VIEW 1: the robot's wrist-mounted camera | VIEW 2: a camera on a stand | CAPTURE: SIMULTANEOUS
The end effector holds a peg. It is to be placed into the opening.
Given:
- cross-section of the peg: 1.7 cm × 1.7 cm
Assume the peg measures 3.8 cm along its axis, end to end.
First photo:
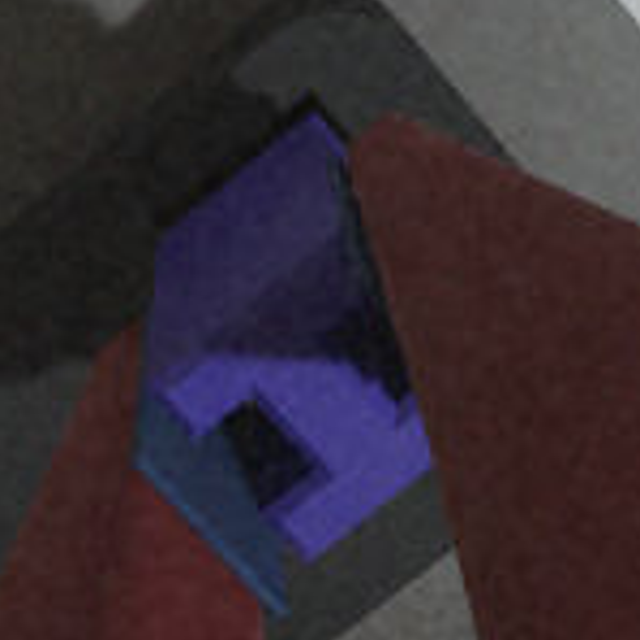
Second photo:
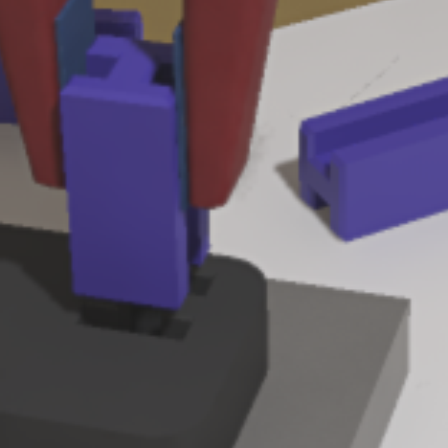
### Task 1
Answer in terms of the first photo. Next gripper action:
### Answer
It's lined up and straight, so guide it straight in.
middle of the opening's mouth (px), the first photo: x=296, y=230
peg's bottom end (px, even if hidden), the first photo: x=299, y=246
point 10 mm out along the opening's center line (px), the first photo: x=301, y=263
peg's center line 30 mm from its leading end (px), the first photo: x=317, y=365
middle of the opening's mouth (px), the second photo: x=144, y=298
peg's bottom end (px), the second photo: x=143, y=275
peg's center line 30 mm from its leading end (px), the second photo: x=134, y=113
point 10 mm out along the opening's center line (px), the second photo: x=142, y=246
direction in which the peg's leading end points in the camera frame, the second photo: [0.08, 0.80, 0.59]
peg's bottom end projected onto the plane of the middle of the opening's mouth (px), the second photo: x=144, y=299
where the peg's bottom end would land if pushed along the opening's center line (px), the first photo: x=297, y=231
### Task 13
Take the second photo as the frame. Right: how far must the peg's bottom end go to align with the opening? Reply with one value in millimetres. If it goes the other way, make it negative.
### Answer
0.1
